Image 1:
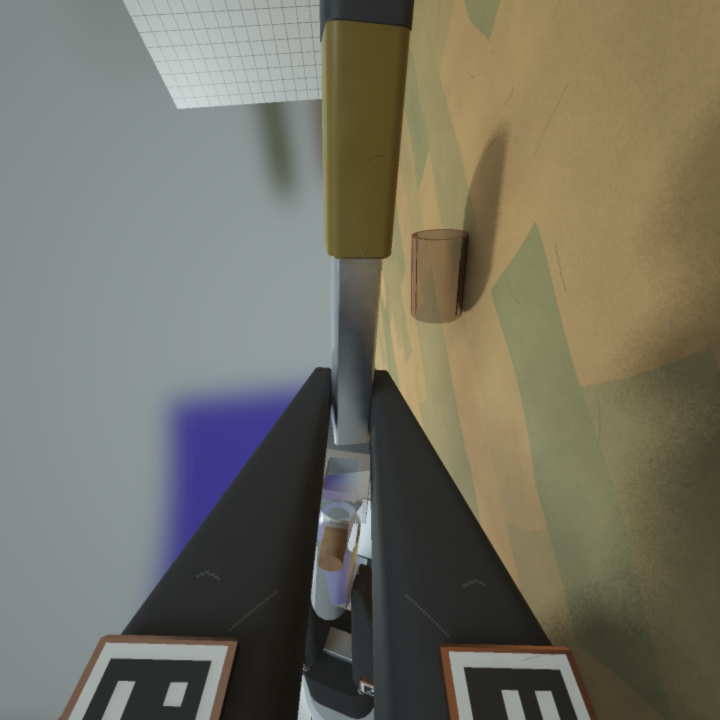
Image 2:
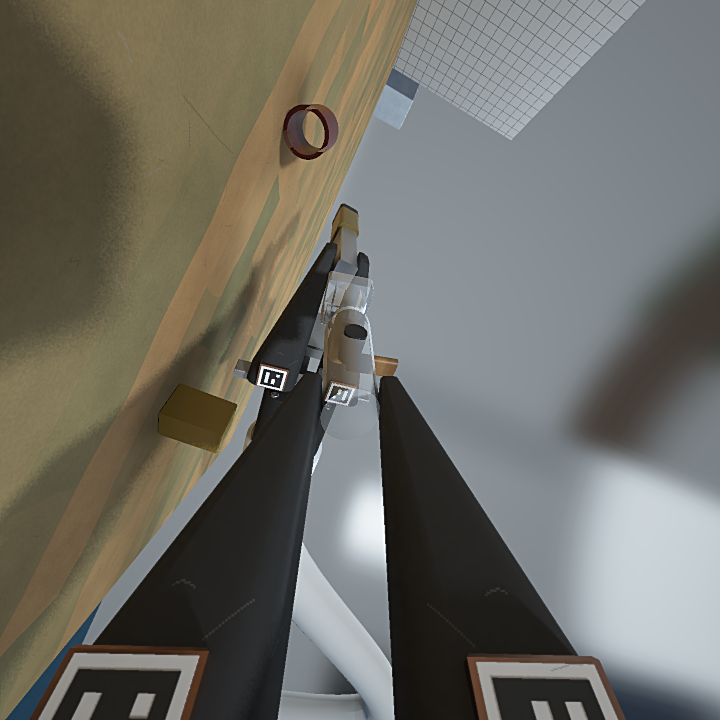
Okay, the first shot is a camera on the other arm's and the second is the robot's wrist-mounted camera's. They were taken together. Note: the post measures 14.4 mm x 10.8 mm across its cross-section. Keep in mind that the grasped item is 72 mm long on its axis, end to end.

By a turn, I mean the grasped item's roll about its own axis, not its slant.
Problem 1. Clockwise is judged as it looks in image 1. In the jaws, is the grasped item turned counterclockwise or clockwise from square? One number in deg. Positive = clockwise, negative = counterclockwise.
-12
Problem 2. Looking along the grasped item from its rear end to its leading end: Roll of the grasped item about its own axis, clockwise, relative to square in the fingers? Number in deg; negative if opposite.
+12
